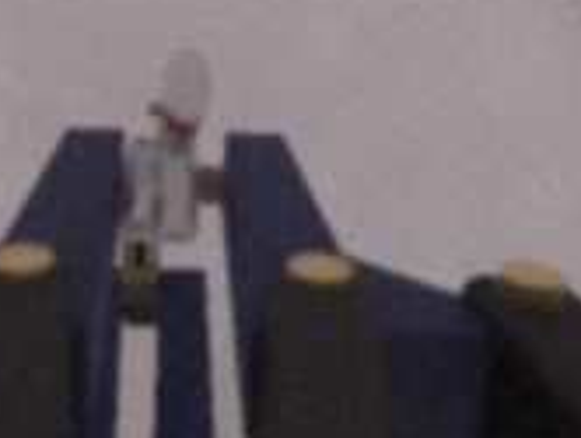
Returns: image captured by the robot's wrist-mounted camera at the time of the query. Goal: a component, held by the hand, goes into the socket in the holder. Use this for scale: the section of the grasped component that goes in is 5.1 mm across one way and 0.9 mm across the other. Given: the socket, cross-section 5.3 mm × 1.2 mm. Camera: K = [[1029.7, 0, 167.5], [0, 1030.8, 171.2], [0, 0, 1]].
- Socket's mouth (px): x=140, y=249
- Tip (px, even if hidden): x=149, y=245
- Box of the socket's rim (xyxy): [135, 230, 145, 267]
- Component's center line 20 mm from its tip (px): x=161, y=196
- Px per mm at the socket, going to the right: 7.3
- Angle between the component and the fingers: 40°
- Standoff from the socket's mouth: 0.0017 m
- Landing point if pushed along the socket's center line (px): x=149, y=250
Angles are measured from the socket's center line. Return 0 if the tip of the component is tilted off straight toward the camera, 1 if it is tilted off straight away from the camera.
1
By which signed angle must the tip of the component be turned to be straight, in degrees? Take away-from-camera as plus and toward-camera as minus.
-3°
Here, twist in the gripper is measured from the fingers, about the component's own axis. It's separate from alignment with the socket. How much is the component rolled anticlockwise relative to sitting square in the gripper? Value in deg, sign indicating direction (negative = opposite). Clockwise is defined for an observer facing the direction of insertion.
0
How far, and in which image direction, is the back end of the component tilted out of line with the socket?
4° to the right
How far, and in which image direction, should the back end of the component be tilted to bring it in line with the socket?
4° to the left
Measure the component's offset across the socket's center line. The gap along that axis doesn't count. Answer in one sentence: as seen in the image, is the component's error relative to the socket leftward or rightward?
Its error is rightward.
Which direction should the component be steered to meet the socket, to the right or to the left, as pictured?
It should be steered to the left.
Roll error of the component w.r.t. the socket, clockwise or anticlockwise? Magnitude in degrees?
0°
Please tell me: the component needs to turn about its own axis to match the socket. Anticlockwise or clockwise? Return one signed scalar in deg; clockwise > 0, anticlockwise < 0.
0
